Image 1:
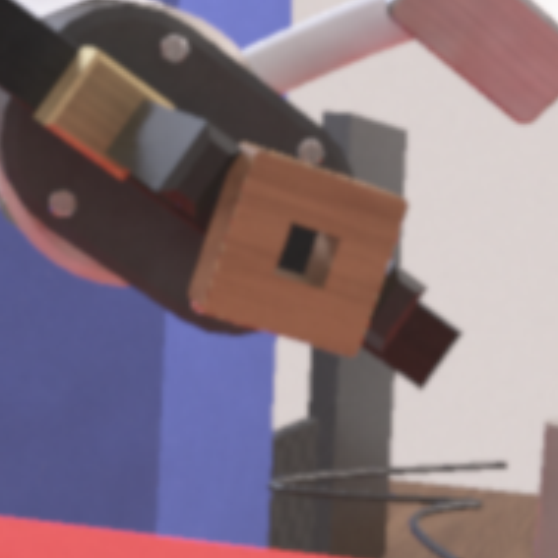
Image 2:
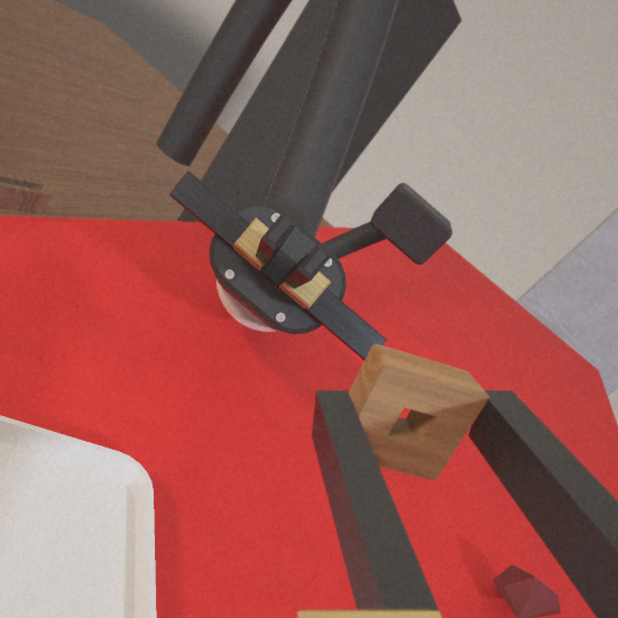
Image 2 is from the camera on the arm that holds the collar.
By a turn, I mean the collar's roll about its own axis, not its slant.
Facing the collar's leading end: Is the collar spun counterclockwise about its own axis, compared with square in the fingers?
Yes

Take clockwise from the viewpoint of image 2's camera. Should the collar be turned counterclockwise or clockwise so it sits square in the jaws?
Counterclockwise

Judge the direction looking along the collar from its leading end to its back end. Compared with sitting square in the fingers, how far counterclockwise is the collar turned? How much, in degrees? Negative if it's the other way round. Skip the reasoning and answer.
18

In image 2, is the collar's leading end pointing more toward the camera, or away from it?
Away

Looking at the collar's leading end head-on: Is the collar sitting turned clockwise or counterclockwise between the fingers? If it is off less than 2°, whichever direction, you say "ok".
Counterclockwise
